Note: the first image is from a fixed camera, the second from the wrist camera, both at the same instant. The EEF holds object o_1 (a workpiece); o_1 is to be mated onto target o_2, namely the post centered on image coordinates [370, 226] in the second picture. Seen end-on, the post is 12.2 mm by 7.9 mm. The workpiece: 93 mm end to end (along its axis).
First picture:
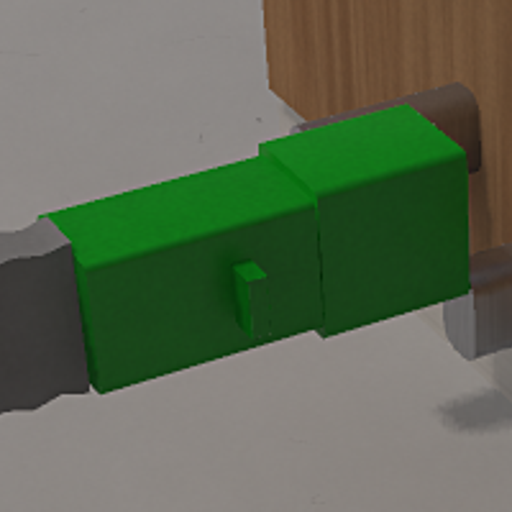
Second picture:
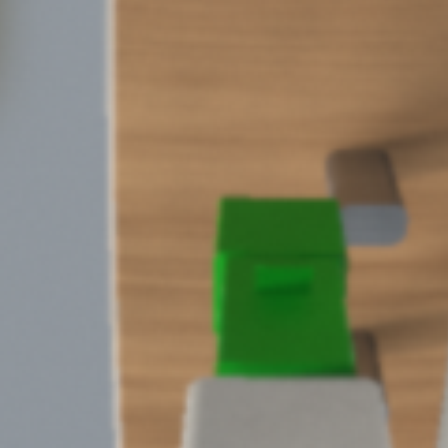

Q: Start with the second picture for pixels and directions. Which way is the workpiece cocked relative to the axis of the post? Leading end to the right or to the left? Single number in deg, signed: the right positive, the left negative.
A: 0
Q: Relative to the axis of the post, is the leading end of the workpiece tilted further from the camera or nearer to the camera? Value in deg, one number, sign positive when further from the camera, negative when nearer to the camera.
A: 0
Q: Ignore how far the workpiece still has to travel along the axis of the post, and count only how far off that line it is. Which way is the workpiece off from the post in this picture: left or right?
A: left
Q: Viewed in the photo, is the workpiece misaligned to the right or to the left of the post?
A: Left
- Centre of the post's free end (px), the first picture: [458, 311]
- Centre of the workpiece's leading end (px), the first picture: [438, 198]
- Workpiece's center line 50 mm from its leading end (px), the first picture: [43, 313]
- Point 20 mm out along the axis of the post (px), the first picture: [311, 356]
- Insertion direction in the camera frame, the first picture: [0.86, -0.31, 0.41]
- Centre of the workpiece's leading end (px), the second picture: [277, 236]
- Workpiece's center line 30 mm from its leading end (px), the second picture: [281, 335]
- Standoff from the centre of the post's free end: 1.5 mm
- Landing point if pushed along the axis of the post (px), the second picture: [277, 232]
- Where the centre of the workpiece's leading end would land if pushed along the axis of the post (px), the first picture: [450, 195]
